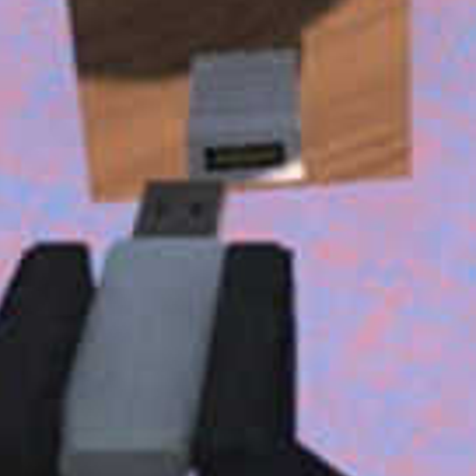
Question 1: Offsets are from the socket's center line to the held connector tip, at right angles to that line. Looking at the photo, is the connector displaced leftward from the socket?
Yes
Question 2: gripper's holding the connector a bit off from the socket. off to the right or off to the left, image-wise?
to the left
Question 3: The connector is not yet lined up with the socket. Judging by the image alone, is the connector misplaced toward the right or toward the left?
Toward the left
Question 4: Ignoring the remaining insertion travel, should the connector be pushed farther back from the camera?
No.
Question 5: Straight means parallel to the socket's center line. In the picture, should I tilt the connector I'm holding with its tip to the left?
Yes
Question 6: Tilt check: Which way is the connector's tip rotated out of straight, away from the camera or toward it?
The tip is rotated 3.2° toward the camera.
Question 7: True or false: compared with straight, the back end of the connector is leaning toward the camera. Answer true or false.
false
